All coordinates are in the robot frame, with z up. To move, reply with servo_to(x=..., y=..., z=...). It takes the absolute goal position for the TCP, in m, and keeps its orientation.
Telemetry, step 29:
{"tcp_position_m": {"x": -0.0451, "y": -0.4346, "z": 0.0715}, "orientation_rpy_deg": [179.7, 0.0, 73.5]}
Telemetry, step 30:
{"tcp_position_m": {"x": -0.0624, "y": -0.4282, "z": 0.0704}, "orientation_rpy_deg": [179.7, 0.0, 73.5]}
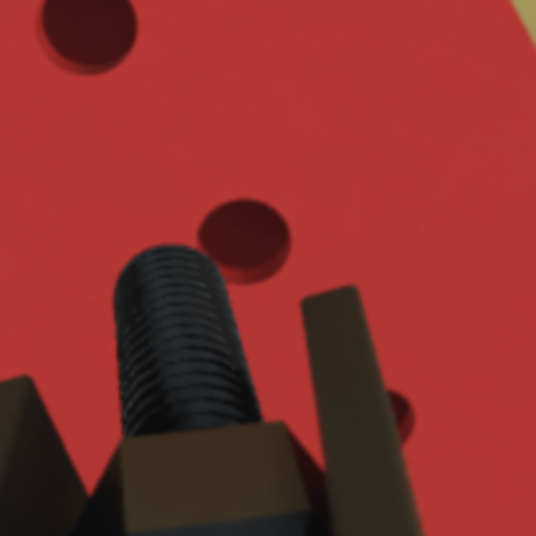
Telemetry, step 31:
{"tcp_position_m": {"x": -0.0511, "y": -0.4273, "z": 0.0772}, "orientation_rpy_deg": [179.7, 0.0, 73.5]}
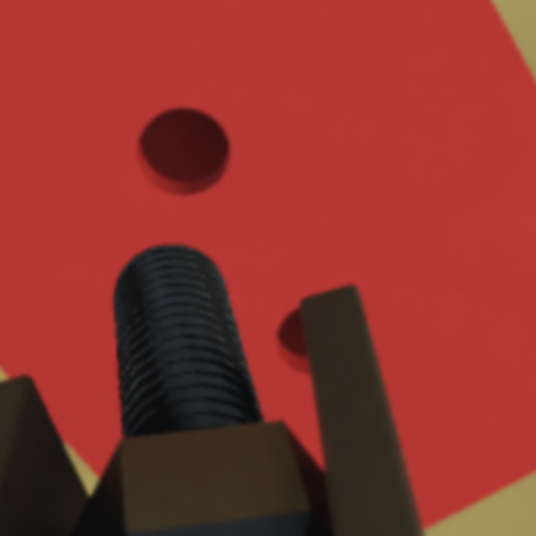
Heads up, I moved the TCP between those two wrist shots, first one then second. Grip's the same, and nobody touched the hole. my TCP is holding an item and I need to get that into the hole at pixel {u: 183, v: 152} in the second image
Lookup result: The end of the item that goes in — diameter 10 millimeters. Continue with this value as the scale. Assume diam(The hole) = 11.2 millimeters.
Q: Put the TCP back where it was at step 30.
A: servo_to(x=-0.0624, y=-0.4282, z=0.0704)
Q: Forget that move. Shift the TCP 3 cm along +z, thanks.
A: servo_to(x=-0.0511, y=-0.4273, z=0.1072)
